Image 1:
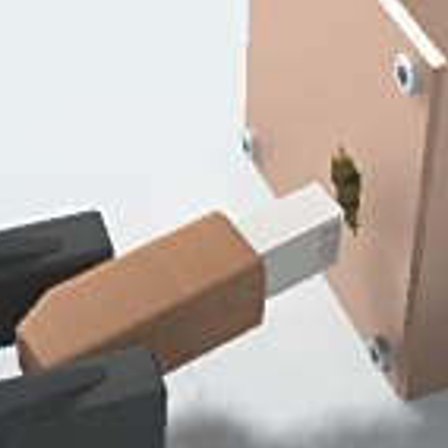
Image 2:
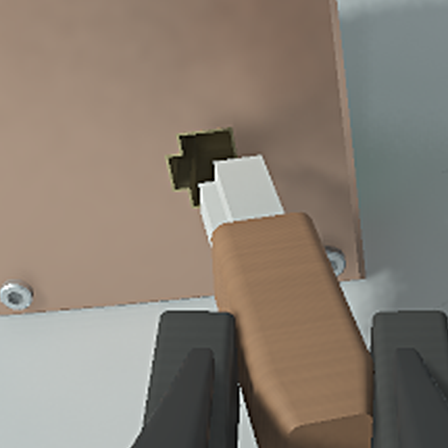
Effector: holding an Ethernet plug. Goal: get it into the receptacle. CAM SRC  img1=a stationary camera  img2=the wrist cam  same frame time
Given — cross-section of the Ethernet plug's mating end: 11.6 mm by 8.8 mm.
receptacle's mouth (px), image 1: (348, 191)
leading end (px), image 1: (328, 222)
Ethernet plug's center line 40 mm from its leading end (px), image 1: (84, 345)
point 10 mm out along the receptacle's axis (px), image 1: (285, 208)
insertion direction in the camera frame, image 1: [0.93, -0.22, 0.30]
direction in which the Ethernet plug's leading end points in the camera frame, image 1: [0.83, -0.36, 0.41]
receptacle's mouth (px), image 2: (211, 168)
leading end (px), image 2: (238, 191)
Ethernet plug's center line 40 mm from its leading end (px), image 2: (311, 398)
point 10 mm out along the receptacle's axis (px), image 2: (209, 209)
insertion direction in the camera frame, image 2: [-0.04, -0.51, 0.86]
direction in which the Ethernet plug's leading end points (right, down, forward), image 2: [-0.25, -0.52, 0.82]
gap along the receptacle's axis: 4.9 mm
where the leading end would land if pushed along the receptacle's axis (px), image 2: (239, 172)
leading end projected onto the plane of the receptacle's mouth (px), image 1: (359, 214)
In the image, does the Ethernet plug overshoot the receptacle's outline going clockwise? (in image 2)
Yes.
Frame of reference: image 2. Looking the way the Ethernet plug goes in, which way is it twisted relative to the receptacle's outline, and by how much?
Clockwise, 6.4°
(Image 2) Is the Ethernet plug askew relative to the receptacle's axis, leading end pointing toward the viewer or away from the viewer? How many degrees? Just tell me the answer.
toward, 0.6°
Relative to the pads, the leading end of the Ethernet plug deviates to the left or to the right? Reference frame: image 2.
left
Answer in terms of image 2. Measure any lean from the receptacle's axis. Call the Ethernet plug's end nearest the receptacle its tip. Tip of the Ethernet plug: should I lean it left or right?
Right.
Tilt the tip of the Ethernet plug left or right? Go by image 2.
Right
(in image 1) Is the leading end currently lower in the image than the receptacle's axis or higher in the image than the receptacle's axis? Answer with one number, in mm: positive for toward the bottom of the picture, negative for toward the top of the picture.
3.6
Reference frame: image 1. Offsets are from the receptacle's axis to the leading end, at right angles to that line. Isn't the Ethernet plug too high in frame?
No
